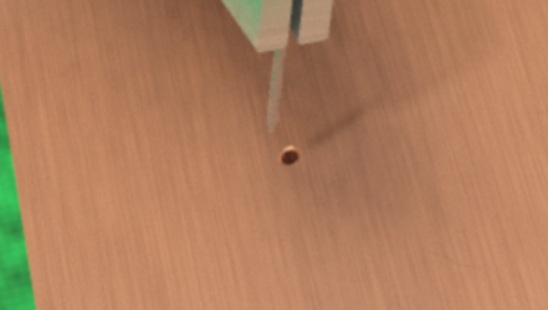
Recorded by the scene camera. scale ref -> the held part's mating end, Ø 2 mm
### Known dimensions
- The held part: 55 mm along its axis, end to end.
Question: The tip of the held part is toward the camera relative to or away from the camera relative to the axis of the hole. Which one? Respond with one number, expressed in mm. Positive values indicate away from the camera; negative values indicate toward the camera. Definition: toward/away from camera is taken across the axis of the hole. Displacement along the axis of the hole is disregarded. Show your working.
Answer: Tip at (270, 133), hole at (289, 155)
Gap along the axis ≈ 9.8 mm
Pushed straight in, it lands at (284, 165)
Its miss has a component of 7.1 px toward the camera
Scale that way ≈ 4.36 px/mm
Offset = 7.1 / 4.36 = 1.6 mm
Answer: -1.6
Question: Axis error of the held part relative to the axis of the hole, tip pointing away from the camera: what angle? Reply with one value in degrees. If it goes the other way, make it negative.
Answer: -3
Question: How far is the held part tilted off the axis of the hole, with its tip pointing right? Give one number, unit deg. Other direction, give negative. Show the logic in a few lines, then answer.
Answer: Tip at (270, 133)
10 mm back along its center line: (275, 93)
If it were straight, that would be at (256, 100)
The difference has a component of 20.1 px right
At about 5.75 px/mm, that's 20.1 / 5.75 = 3.5 mm
Its back end leans asin(3.5 / 10) = 20° that way, so its tip points left
Answer: -20
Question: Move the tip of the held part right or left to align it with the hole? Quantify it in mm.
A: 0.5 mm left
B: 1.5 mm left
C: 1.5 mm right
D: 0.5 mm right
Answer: C
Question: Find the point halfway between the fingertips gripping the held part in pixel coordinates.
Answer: (297, 6)
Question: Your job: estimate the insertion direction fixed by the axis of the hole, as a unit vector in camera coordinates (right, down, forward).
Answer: [0.21, 0.63, 0.75]
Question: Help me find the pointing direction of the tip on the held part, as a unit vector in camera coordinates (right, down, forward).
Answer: [-0.11, 0.75, 0.65]
